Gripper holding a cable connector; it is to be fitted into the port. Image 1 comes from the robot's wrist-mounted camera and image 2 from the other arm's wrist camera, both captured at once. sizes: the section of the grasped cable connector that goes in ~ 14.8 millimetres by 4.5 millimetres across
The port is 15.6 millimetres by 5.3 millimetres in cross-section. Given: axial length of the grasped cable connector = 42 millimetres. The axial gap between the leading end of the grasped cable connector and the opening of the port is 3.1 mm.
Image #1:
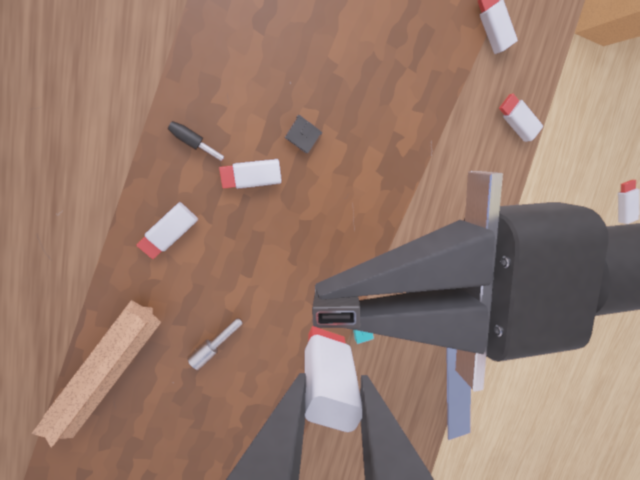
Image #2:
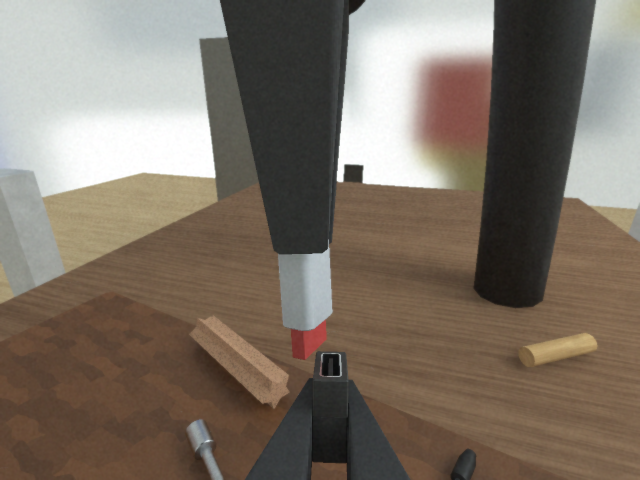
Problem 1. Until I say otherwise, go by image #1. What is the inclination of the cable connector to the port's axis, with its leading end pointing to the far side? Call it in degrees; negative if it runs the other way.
-3
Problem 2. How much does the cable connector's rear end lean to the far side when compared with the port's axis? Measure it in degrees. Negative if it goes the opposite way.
3
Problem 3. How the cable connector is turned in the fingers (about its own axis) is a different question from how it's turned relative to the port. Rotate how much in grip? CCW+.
+22°
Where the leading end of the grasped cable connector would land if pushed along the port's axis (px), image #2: x=310, y=357
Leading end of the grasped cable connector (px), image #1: x=326, y=335
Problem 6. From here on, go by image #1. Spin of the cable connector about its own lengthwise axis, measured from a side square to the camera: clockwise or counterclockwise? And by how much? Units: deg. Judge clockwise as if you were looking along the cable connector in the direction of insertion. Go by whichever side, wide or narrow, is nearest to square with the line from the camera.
Clockwise, 28°
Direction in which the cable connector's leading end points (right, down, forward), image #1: [-0.04, -0.32, 0.95]
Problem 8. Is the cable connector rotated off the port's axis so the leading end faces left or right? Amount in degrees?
Left, 6°
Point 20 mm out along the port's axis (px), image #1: x=335, y=344
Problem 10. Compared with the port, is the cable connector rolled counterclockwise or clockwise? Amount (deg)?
Clockwise, 25°
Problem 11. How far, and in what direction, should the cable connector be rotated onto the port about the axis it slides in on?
25 degrees counterclockwise
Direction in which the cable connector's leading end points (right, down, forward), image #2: [0.05, 0.99, 0.16]
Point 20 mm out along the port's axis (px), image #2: x=332, y=299
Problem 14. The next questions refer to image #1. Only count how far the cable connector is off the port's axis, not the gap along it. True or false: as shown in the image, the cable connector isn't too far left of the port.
False
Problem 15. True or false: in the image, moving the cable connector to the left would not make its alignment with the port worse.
False
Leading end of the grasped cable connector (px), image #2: x=310, y=348
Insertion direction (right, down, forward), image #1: [0.06, -0.26, 0.96]
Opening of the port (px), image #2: x=330, y=364
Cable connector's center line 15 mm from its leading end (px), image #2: x=307, y=302
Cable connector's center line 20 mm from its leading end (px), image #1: x=329, y=367
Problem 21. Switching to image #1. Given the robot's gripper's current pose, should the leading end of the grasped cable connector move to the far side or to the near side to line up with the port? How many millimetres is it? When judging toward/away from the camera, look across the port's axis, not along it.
Near side, 6.8 mm
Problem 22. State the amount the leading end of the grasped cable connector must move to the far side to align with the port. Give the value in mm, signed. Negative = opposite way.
-6.8
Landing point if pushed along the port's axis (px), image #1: x=326, y=331
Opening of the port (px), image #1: x=336, y=317
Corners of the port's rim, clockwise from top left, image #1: x=317, y=312, x=354, y=311, x=354, y=323, x=318, y=323
